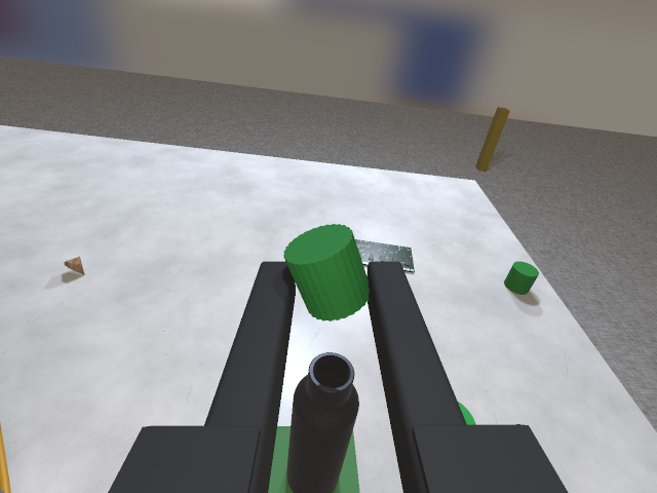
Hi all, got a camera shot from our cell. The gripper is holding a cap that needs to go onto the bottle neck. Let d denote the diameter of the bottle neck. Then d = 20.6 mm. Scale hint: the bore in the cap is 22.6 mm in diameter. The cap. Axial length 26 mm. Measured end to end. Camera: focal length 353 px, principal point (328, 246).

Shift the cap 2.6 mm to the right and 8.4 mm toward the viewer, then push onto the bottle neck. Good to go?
No. Swing the cap's upper end 25° to the right and 2° toward the viewer, pivoting on its bottom. Then make that move, and guide it straight on.
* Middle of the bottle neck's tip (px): (331, 370)
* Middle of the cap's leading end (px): (338, 297)
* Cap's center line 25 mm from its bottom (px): (318, 246)
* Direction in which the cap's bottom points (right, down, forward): [0.31, 0.83, 0.47]
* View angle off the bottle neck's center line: 36°
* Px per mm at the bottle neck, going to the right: 2.3
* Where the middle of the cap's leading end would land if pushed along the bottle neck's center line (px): (328, 354)
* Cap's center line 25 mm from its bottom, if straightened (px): (347, 247)
